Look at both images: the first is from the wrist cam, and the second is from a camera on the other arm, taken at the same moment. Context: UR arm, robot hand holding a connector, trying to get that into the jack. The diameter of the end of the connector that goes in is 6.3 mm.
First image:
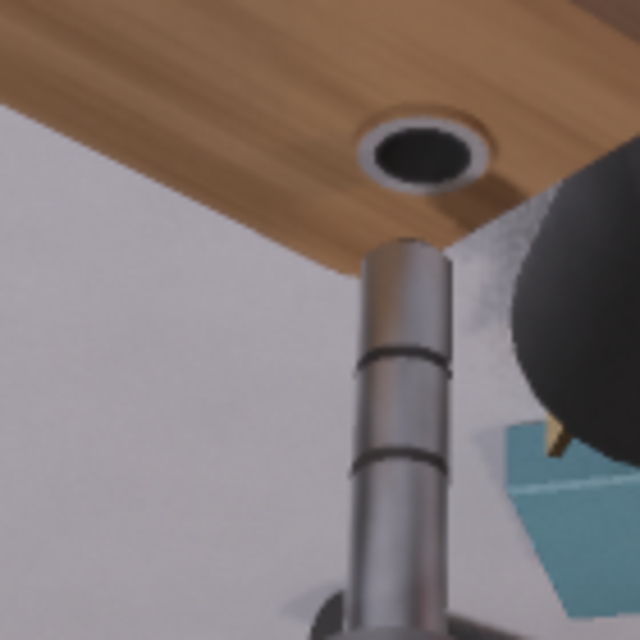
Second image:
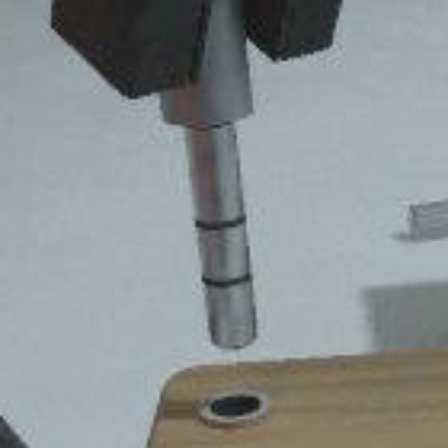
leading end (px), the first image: [407, 256]
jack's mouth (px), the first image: [422, 156]
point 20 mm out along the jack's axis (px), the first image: [415, 402]
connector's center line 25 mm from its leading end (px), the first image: [396, 591]
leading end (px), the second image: [234, 343]
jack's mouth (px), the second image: [235, 405]
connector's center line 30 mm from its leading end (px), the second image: [207, 114]
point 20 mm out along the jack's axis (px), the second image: [218, 262]
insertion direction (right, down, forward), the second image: [0.07, 0.90, 0.43]
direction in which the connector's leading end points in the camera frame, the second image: [0.07, 0.90, 0.43]
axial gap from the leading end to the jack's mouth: 0.0086 m
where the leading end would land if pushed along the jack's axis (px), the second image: [241, 404]
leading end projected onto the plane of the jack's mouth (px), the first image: [410, 154]

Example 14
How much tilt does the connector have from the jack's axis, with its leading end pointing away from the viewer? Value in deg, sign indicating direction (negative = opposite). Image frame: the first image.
0

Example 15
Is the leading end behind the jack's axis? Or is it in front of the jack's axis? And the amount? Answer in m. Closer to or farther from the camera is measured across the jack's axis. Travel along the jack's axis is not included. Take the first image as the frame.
in front, 0.0002 m

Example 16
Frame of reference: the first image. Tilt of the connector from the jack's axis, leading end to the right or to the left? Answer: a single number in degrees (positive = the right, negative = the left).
0

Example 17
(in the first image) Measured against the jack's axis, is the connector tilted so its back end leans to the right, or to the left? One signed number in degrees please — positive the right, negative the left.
0
